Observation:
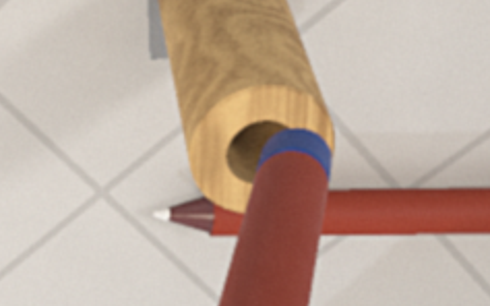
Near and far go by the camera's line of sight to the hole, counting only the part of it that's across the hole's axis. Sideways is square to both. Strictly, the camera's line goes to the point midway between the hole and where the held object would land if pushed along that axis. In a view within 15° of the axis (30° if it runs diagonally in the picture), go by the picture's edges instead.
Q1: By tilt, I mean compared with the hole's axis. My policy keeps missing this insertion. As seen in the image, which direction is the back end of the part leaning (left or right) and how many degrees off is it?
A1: Left, 11 degrees
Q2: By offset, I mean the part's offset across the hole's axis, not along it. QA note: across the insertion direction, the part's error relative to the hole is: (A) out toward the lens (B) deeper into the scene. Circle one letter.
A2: A
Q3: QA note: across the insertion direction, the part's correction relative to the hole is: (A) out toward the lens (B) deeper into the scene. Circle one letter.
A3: B
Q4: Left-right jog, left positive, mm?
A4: 4 mm
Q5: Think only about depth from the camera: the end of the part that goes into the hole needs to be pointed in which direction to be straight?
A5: Toward the camera
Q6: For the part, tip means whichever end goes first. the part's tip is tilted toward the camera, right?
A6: no
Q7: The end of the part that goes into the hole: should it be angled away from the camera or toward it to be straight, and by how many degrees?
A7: Toward the camera, 13°
